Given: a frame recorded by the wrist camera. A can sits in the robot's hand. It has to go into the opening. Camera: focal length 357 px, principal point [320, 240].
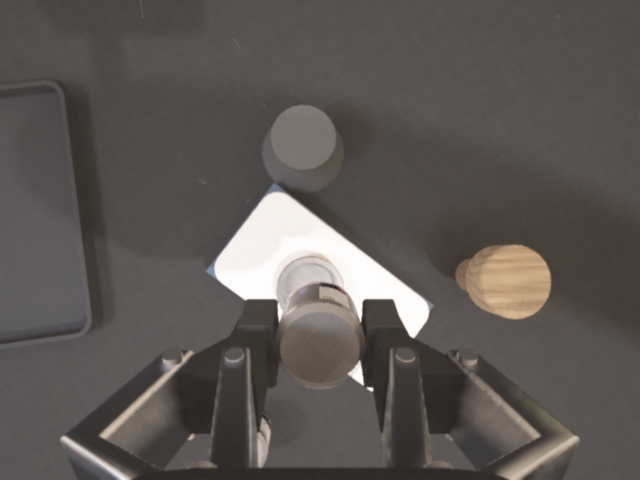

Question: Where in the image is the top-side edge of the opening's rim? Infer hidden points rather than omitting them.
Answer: [310, 265]
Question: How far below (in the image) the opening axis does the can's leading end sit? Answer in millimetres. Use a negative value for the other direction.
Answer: -1.8
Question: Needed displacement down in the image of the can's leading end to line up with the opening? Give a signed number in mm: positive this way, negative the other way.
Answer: 1.8
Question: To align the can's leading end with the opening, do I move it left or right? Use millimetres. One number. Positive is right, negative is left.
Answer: 2.2
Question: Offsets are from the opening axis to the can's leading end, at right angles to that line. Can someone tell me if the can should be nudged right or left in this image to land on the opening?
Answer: It should be nudged right.
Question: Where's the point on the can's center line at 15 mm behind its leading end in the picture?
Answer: [319, 332]
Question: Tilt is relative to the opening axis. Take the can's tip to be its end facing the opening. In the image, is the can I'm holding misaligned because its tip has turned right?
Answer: Yes
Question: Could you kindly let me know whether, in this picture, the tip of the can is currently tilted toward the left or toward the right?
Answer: The tip is tilted toward the right.
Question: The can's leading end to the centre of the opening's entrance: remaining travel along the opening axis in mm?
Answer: Can't tell exactly from nearly end-on: probably 55 to 75 mm. A side view would help.
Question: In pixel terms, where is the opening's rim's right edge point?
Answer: [335, 290]
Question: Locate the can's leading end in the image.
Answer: [319, 315]
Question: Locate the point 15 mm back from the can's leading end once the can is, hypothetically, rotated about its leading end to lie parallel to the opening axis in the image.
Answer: [325, 326]
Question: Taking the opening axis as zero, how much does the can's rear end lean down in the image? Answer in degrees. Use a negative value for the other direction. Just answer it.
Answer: 8
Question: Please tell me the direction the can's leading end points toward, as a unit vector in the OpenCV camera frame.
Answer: [0.00, -0.15, 0.99]
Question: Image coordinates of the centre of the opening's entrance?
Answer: [310, 290]
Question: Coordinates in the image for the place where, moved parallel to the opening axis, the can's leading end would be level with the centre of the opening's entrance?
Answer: [306, 287]
